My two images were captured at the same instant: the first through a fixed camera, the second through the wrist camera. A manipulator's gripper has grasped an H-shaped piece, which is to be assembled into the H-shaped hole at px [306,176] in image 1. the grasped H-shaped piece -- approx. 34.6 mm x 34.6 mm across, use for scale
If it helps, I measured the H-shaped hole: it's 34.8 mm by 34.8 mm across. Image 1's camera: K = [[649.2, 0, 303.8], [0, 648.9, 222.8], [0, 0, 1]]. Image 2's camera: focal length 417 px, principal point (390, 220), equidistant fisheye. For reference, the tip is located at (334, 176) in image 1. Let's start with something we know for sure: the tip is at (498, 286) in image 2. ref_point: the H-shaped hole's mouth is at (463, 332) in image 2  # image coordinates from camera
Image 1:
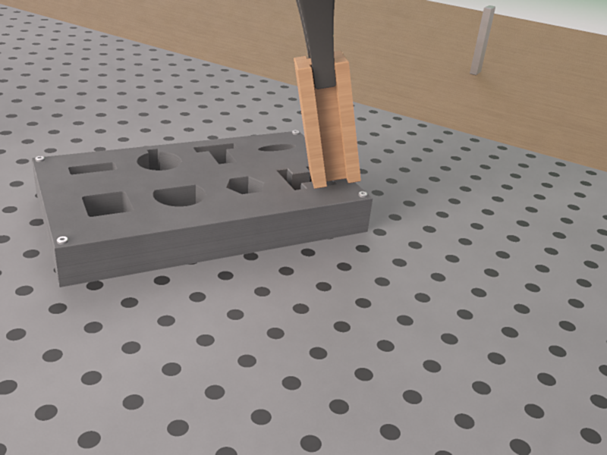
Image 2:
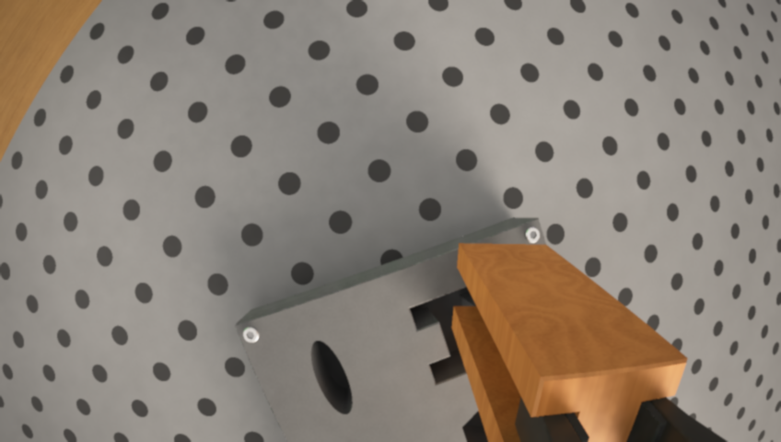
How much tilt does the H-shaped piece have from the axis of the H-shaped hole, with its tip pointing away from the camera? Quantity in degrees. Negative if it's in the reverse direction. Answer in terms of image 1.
-2

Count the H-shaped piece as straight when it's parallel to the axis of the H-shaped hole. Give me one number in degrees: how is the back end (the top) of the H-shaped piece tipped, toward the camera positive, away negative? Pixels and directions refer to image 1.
-2°

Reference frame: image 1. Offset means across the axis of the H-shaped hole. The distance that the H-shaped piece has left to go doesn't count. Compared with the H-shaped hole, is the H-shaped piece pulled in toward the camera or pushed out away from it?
Pulled in

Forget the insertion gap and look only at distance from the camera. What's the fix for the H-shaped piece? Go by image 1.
Move it away from the camera.

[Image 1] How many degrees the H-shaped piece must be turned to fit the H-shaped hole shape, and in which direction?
20° counterclockwise

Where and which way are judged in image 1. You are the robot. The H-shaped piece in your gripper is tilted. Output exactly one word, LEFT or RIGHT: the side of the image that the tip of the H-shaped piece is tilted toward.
RIGHT
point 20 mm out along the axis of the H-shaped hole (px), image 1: (308, 153)
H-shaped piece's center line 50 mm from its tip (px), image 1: (326, 112)
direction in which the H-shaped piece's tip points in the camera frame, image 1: [0.13, 0.88, 0.46]
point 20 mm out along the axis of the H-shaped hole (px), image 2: (477, 347)
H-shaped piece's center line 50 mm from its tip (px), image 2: (542, 350)
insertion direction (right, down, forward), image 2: [-0.09, -0.01, 1.00]
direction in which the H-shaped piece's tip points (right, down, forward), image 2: [-0.01, -0.22, 0.98]
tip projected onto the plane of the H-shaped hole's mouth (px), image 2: (492, 283)
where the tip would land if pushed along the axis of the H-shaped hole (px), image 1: (333, 184)

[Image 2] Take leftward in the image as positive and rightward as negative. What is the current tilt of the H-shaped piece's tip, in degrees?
-4°
